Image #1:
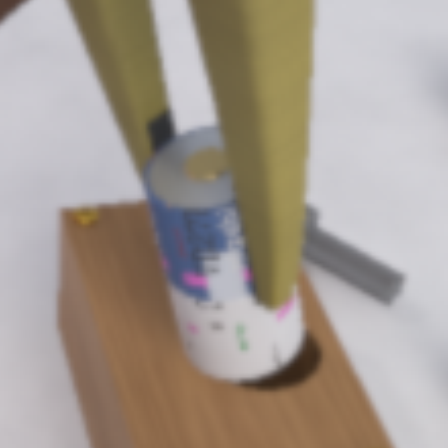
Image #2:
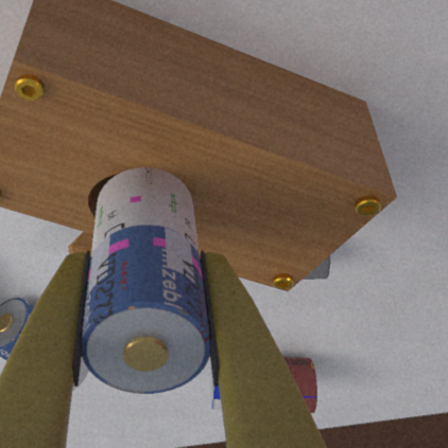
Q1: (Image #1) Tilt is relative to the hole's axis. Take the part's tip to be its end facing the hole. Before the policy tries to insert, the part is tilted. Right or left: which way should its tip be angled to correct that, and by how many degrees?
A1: Left, 13.0 degrees
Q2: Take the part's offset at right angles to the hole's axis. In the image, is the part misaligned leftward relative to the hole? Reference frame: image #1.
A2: Yes
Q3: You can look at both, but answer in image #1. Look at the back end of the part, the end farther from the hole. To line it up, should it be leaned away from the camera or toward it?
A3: Away
